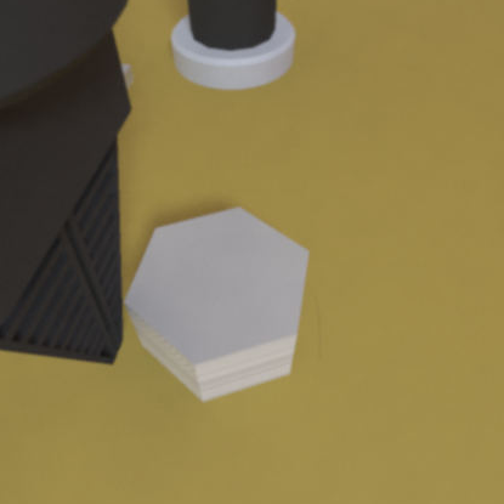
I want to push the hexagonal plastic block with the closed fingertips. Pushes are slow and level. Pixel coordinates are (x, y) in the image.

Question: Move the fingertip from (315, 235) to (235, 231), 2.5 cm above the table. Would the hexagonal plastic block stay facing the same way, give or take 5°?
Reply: No.
